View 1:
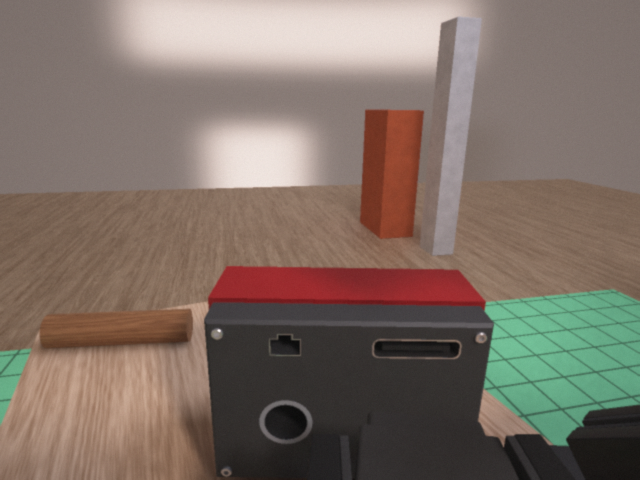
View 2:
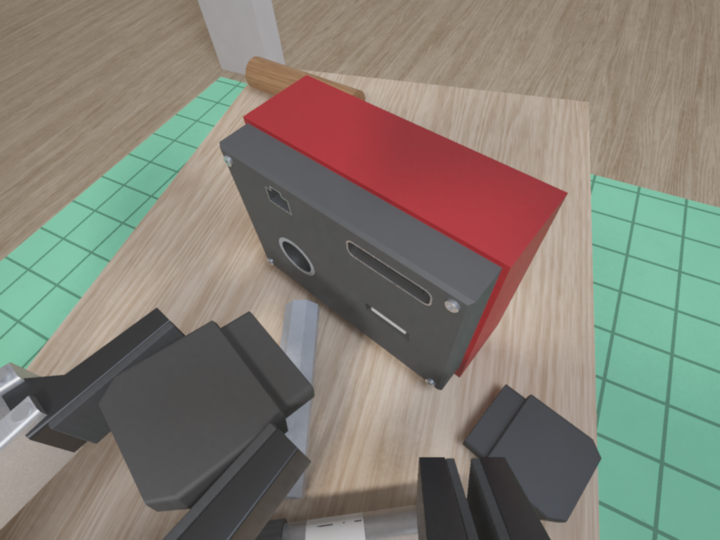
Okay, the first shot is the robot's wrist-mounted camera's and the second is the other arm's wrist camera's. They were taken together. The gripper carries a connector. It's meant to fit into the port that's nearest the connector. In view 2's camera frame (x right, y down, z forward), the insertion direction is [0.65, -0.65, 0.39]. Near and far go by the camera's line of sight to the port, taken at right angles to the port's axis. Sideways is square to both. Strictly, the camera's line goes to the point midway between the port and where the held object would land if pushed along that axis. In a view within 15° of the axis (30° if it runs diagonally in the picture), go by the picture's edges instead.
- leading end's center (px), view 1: (423,426)
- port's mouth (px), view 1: (416,349)
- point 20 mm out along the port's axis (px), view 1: (429,380)
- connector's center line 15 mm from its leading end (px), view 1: (429,458)
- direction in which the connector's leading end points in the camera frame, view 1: [0.14, -0.14, 0.98]
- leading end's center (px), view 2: (280,351)
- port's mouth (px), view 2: (386,272)
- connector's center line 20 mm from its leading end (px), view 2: (219,392)
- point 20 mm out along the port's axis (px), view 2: (347,313)
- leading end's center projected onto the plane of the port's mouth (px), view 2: (369,261)
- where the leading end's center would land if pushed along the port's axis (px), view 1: (398,349)
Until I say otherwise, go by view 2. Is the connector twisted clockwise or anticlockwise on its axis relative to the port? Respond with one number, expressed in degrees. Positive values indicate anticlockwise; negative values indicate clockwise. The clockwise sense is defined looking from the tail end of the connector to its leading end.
0.9
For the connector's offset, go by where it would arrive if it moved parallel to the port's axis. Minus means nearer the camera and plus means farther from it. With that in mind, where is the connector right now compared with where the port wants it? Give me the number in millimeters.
+3 mm
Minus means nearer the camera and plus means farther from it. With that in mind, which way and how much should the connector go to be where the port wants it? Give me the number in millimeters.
-3 mm
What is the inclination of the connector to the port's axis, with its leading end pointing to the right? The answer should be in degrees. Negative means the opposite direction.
11.2
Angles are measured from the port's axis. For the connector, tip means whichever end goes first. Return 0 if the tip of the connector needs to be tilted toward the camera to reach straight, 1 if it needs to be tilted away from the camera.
0
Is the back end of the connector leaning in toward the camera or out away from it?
toward
